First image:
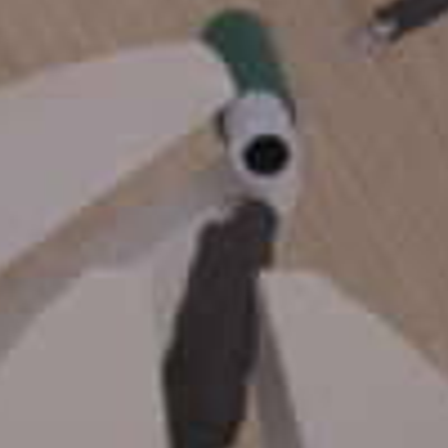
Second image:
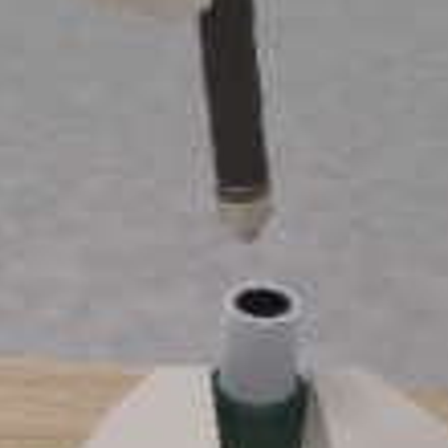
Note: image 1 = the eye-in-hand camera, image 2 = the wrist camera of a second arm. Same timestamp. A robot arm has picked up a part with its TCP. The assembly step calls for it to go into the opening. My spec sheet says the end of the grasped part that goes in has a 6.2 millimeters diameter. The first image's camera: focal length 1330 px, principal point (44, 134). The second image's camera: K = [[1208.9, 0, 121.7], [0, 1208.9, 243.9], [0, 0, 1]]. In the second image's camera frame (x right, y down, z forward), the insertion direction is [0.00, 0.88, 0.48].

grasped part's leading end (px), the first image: (247, 190)
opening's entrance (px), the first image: (266, 155)
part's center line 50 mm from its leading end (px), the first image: (196, 413)
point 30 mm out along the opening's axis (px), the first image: (297, 267)
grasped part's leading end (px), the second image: (247, 235)
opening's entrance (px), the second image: (262, 302)
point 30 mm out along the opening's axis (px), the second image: (277, 67)
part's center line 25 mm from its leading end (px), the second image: (227, 43)
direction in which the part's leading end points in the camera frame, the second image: [0.15, 0.78, 0.61]
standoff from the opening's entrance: 10.8 mm
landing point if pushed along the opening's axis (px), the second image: (243, 315)
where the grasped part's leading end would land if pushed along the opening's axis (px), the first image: (238, 154)
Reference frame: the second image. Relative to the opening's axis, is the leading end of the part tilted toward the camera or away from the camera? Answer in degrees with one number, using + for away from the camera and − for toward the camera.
+11
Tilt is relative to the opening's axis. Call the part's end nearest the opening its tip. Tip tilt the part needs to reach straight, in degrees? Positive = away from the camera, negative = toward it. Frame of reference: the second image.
-11°
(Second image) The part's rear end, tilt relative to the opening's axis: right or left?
left
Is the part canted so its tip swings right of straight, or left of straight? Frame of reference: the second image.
Right
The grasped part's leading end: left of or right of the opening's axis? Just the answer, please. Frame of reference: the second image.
left
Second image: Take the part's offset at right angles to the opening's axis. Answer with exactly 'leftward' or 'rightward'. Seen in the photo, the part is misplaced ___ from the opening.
leftward
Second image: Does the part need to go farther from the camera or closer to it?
Farther from the camera, by 3.3 mm.
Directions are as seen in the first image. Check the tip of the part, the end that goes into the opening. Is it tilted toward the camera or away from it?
Away from it
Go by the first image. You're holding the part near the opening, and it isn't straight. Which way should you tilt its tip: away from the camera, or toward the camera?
toward
